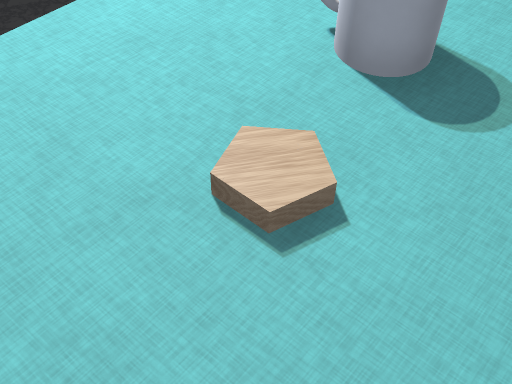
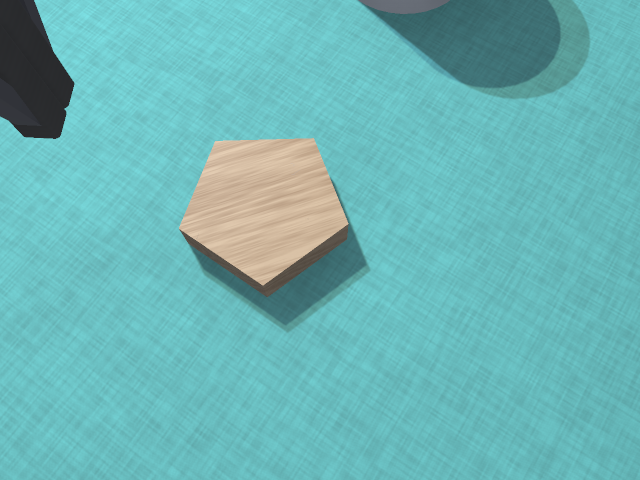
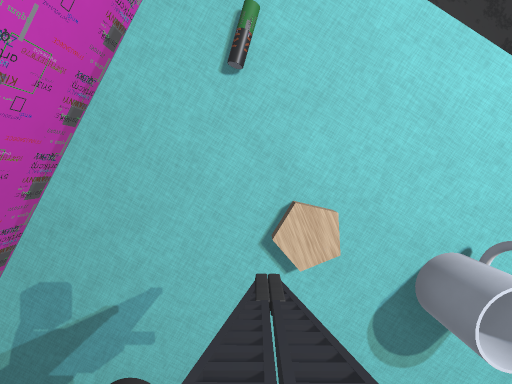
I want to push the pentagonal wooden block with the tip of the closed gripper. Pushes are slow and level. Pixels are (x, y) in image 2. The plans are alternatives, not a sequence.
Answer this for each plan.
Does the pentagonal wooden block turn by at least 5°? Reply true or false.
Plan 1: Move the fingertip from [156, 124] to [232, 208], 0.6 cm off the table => true
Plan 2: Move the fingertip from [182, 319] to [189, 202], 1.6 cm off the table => true
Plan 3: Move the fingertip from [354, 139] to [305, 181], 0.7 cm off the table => false
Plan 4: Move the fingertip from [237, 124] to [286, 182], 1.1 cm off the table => true
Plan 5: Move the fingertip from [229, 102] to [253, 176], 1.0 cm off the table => false
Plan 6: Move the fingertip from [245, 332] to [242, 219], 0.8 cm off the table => true
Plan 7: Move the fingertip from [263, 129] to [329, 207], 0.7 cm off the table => true
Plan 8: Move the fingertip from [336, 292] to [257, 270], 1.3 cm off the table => true
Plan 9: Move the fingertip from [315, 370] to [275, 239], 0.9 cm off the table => false
